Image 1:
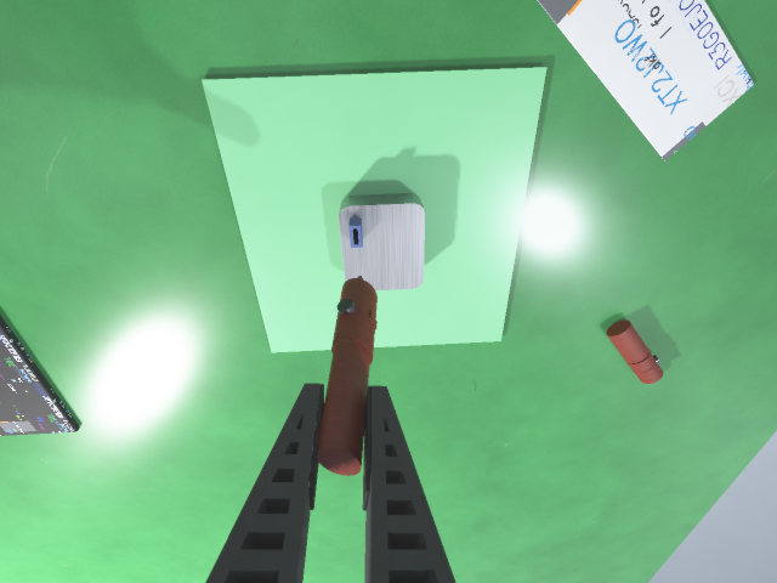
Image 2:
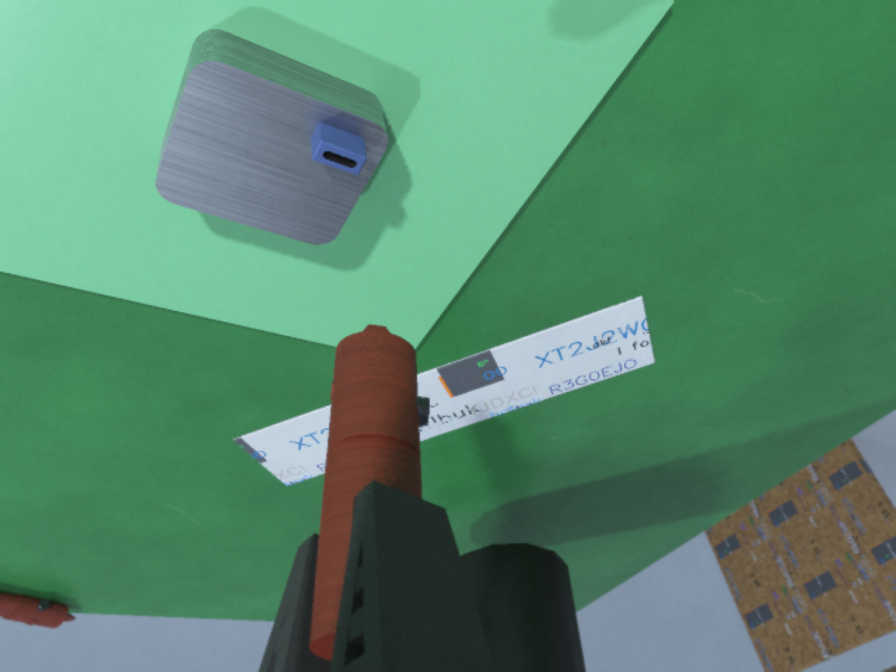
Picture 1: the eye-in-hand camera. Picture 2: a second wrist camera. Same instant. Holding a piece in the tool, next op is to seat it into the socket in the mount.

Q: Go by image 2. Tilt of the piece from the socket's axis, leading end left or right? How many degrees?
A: 6 deg right
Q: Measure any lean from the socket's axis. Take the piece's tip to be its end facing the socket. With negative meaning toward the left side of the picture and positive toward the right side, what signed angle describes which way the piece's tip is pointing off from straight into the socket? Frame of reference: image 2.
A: +6°
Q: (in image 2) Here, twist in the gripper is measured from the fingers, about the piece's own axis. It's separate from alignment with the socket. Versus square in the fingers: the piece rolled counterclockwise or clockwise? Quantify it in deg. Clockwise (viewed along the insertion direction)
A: 25 deg counterclockwise
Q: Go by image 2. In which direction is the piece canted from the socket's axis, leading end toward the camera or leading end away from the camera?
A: Away
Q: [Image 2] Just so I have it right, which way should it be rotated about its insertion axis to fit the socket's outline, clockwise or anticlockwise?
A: Clockwise
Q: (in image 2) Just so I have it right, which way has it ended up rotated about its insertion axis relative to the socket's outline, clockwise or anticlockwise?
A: Anticlockwise
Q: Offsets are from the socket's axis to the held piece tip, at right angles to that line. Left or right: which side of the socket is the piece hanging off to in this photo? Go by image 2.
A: right
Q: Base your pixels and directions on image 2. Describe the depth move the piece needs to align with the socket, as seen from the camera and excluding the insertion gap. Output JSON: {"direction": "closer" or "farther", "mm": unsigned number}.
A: {"direction": "closer", "mm": 6.4}
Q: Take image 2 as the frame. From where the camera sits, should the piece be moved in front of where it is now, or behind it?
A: in front
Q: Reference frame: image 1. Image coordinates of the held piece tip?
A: (361, 279)
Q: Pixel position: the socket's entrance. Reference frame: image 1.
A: (355, 236)
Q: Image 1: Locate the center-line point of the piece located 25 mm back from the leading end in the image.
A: (355, 332)
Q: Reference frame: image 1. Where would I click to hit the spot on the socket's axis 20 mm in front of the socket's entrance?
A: (354, 257)
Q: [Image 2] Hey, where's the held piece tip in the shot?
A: (376, 326)
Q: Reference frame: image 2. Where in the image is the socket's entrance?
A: (339, 159)
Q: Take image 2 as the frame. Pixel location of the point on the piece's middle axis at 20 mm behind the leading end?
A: (375, 399)
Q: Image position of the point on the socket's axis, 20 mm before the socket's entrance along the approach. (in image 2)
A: (346, 213)
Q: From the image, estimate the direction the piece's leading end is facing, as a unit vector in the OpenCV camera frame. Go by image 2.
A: [-0.06, -0.65, 0.76]
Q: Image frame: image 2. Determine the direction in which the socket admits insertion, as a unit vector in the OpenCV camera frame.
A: [-0.16, -0.75, 0.65]
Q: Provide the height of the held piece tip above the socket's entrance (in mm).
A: 47.8
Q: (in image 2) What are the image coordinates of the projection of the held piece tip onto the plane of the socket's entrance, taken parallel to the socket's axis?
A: (356, 180)
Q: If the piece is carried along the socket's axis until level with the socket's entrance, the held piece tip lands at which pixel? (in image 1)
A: (363, 224)
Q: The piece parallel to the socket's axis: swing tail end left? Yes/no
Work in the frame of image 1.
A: No
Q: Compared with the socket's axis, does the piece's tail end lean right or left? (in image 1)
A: Left
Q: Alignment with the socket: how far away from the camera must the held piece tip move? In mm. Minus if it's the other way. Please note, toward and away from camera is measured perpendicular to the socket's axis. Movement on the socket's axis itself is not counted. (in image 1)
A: 6.5
